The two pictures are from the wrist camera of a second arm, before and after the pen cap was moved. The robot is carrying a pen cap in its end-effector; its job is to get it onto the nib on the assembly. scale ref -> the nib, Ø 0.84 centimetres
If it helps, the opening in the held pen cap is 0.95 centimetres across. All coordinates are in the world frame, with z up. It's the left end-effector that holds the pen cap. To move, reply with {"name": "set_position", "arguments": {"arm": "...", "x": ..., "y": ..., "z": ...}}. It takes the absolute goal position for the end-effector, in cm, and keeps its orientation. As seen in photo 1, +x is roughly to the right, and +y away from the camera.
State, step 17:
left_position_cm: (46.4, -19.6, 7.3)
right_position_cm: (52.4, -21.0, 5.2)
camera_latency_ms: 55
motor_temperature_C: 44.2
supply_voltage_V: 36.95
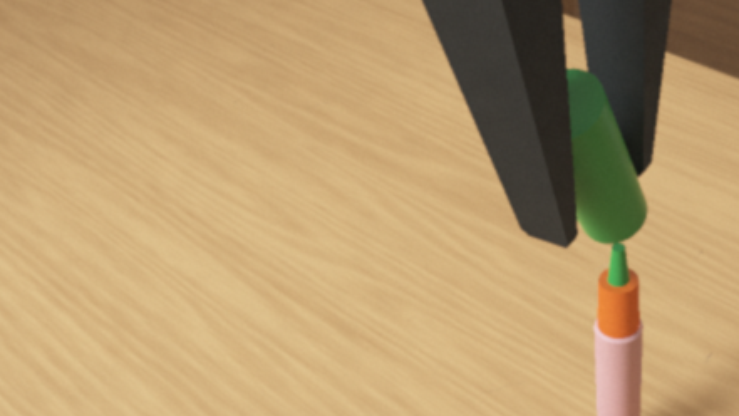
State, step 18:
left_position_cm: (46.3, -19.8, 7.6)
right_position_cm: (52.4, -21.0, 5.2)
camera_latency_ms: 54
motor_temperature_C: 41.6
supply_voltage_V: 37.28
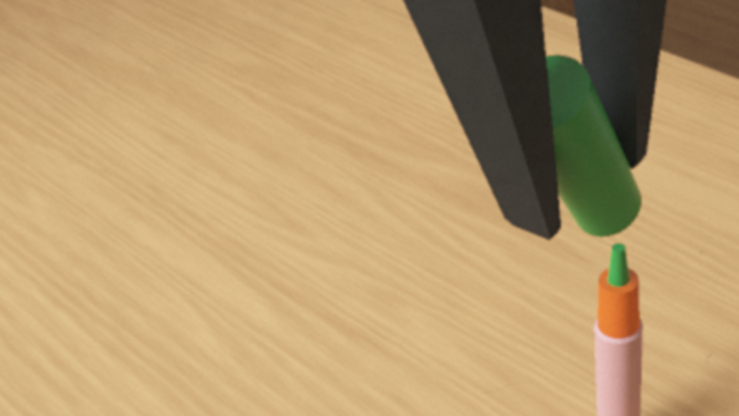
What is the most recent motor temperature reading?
41.6 C

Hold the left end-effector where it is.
{"name": "set_position", "arguments": {"arm": "left", "x": 46.3, "y": -19.8, "z": 7.6}}
